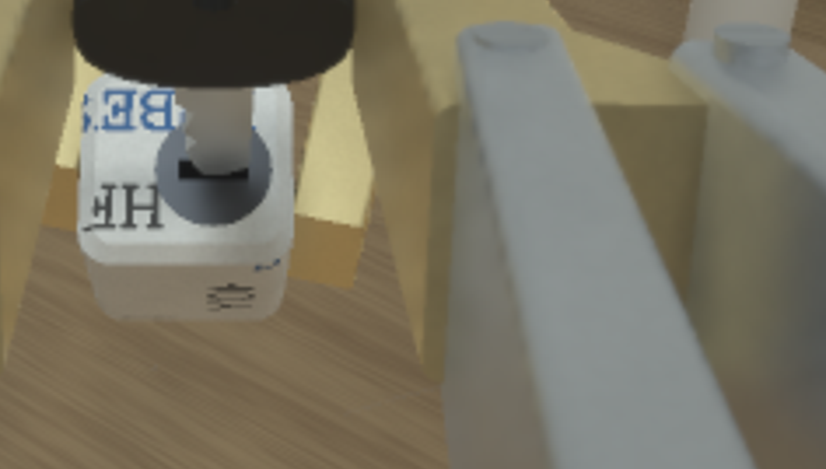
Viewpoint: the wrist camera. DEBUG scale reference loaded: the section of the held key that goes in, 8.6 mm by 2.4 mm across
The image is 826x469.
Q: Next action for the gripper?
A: It's lined up and straight, so push it straight in.

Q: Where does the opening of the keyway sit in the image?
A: [213, 169]

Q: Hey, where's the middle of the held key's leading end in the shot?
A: [213, 165]

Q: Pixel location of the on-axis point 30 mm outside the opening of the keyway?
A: [213, 80]

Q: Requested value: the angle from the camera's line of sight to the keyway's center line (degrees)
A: 18°

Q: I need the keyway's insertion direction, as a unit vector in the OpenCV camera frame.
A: [-0.01, 0.42, 0.91]

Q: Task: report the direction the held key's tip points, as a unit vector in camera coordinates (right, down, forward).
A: [-0.01, 0.42, 0.91]

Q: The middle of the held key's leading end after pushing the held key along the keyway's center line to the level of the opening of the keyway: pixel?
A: [213, 169]

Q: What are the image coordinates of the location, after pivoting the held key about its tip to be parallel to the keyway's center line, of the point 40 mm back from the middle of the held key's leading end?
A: [213, 36]
